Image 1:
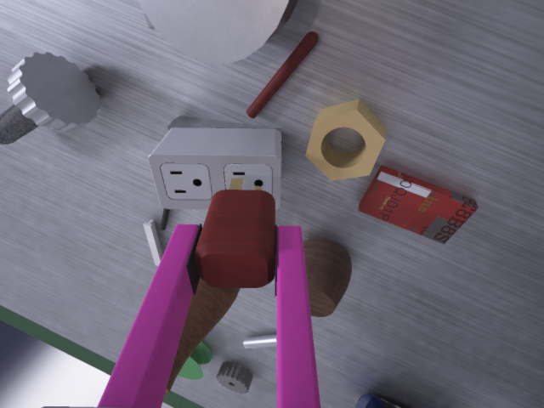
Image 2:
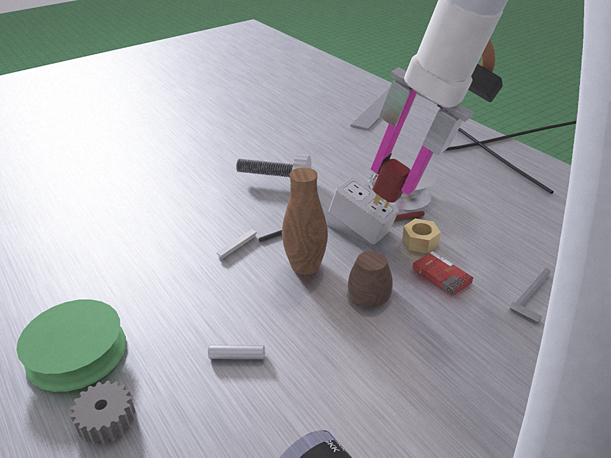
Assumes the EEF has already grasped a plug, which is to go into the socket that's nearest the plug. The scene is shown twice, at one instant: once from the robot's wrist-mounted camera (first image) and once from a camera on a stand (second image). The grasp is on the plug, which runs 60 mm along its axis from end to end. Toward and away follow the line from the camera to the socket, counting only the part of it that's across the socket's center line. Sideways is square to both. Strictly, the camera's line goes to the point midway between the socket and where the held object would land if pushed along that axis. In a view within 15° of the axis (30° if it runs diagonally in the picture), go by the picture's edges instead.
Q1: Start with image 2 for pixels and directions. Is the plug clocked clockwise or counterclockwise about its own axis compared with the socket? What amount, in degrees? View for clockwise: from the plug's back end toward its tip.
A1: 0 deg
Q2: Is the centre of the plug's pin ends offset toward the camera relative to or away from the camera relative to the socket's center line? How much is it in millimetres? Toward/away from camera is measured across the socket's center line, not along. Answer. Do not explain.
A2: 0.0 mm
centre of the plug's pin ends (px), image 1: [247, 188]
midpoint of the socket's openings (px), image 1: [248, 183]
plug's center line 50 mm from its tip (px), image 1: [237, 254]
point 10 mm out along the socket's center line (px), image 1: [247, 192]
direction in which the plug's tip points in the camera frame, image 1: [0.01, -0.59, 0.81]
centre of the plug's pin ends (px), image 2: [381, 204]
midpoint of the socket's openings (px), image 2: [380, 207]
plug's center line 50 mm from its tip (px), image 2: [395, 173]
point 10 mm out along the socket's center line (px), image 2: [382, 201]
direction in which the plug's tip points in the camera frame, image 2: [-0.21, 0.66, 0.72]
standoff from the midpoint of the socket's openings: 5.8 mm
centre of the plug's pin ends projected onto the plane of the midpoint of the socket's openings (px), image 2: [379, 207]
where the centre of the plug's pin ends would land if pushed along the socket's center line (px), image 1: [248, 183]
